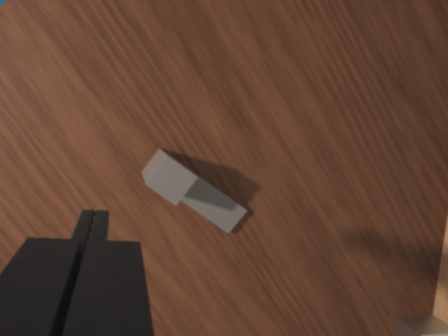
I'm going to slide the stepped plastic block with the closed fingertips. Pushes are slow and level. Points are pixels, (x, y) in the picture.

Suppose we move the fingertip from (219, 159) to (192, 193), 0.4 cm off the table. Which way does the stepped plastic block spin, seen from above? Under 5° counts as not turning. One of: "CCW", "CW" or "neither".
CW

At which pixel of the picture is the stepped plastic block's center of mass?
(178, 182)

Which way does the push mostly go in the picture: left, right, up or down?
down
